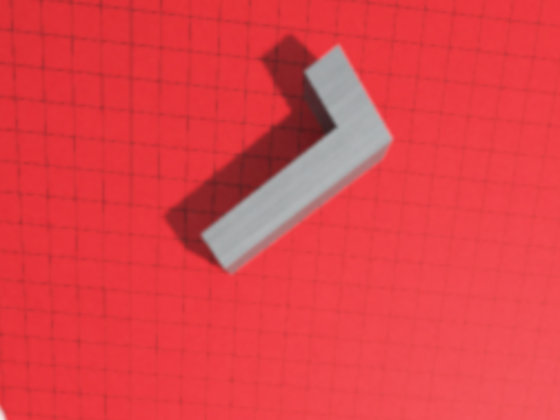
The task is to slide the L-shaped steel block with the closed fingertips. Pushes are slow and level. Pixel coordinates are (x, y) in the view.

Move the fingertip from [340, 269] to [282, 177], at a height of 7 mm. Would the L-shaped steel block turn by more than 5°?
Yes
